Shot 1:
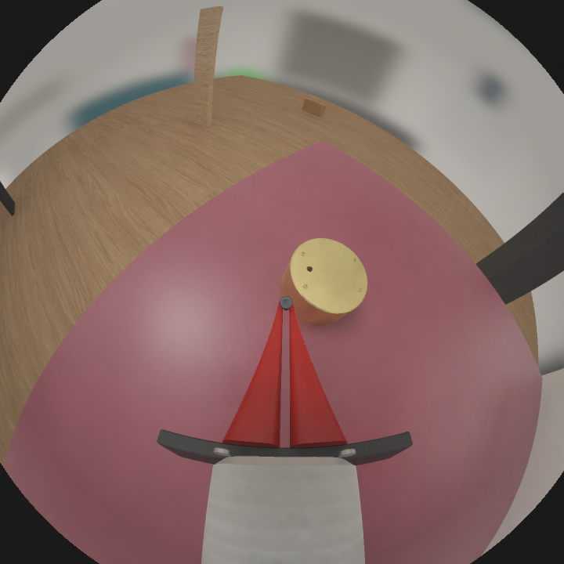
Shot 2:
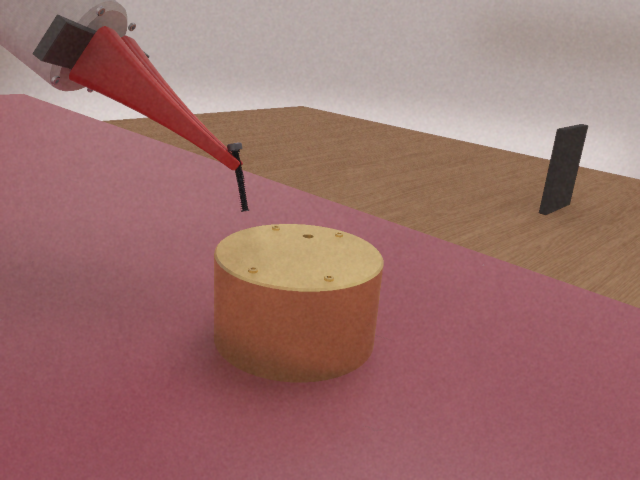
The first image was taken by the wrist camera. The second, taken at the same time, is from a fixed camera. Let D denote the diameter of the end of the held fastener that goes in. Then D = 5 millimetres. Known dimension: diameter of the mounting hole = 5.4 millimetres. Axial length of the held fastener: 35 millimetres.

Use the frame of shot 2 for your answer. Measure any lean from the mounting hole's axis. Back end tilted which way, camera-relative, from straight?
Away from the camera.
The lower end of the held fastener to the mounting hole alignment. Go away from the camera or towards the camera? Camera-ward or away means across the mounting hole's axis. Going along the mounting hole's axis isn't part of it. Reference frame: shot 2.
towards
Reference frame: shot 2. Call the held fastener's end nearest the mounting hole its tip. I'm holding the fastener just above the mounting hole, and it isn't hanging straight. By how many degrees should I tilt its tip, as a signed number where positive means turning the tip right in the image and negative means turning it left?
-12°
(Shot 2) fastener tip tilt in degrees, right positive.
12
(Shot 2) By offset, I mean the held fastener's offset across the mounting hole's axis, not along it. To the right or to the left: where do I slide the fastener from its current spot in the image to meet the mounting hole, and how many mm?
To the right, 31.8 mm
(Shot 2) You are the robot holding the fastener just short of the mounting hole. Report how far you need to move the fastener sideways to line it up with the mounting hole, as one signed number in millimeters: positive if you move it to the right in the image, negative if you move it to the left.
+31.8 mm
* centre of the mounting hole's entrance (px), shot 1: (309, 268)
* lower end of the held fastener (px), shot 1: (286, 307)
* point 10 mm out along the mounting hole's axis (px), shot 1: (313, 263)
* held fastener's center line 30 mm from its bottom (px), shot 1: (286, 303)
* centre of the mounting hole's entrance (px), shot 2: (308, 236)
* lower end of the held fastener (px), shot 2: (245, 211)
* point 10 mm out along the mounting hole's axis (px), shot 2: (309, 216)
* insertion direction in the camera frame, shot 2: [-0.07, 0.93, 0.36]
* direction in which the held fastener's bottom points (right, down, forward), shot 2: [0.15, 0.98, 0.12]
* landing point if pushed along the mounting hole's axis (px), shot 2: (245, 214)
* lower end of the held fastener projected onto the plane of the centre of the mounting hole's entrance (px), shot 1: (285, 308)
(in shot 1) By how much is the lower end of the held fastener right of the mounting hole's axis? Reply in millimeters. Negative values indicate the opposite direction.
-21.1
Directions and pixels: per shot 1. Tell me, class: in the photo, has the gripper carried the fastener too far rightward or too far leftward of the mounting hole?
It has carried it too far leftward.
